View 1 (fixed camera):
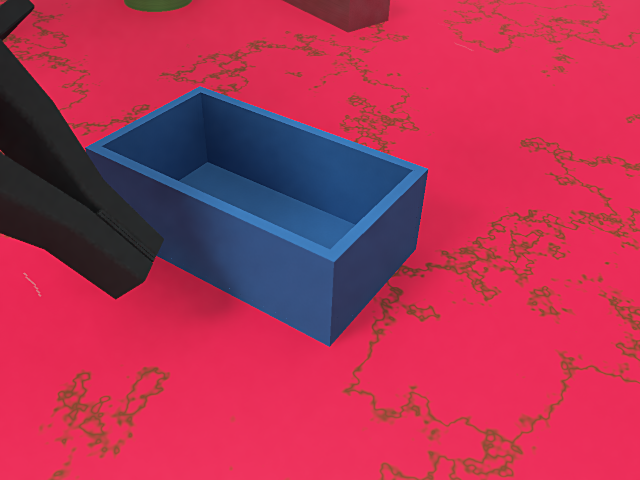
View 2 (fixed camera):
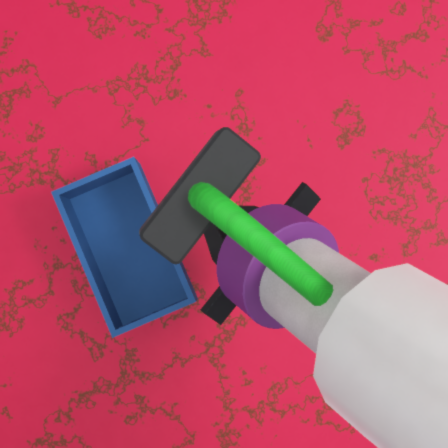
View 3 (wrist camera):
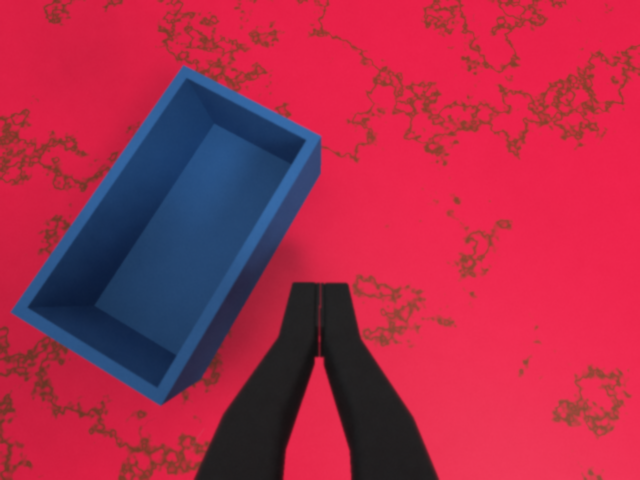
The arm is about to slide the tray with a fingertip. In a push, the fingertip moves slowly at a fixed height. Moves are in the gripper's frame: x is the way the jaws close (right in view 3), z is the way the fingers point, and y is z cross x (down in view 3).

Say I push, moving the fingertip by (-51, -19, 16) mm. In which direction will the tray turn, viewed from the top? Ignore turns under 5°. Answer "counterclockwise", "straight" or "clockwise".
straight
